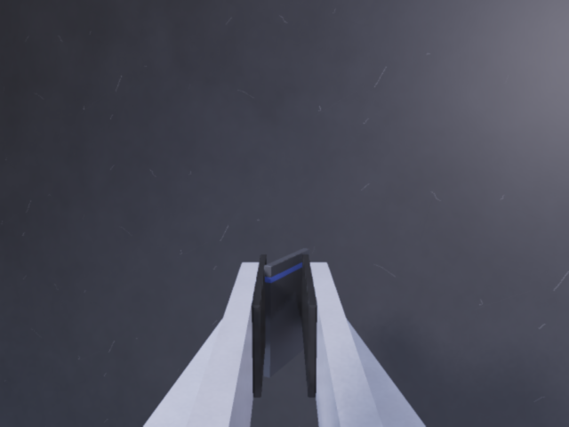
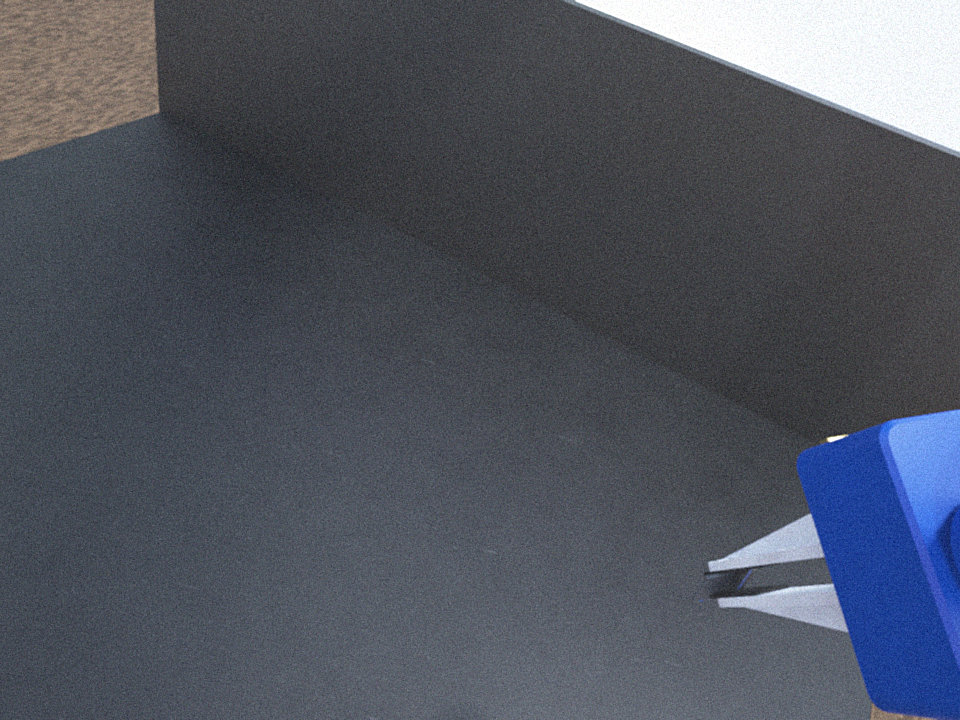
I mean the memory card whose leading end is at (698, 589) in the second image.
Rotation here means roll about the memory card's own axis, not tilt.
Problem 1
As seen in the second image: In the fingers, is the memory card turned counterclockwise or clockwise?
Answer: Counterclockwise
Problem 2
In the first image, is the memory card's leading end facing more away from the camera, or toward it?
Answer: Away
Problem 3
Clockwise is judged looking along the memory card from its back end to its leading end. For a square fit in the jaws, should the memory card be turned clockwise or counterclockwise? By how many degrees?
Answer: 28° counterclockwise
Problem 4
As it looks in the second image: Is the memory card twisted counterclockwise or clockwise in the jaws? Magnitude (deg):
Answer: 28° counterclockwise
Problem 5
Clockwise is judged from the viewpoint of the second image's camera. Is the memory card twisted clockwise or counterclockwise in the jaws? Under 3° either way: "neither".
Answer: Counterclockwise
